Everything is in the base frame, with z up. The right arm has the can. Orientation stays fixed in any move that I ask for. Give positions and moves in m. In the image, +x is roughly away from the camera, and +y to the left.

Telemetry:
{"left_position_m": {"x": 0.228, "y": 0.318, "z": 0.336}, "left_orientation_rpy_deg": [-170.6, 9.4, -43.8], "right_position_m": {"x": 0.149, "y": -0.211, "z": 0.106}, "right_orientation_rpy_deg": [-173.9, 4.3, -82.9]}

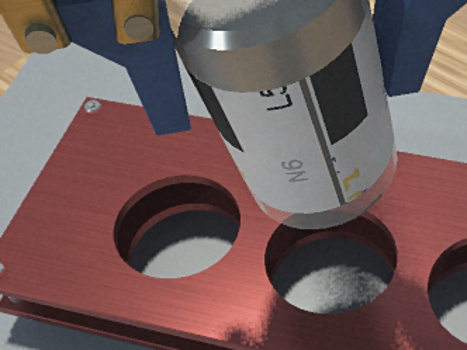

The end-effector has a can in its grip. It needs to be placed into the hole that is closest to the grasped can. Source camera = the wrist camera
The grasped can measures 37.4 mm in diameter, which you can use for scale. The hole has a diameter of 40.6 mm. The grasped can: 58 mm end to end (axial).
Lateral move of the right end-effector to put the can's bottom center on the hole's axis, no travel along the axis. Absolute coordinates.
{"x": 0.150, "y": -0.211, "z": 0.106}

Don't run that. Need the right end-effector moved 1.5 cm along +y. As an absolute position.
{"x": 0.149, "y": -0.196, "z": 0.106}
